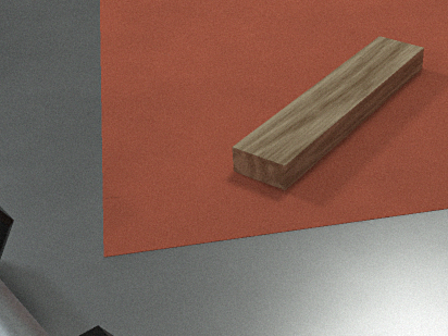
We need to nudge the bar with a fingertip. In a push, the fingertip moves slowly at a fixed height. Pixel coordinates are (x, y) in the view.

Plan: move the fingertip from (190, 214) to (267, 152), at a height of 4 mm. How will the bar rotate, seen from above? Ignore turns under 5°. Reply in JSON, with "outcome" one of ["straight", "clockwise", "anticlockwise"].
{"outcome": "straight"}
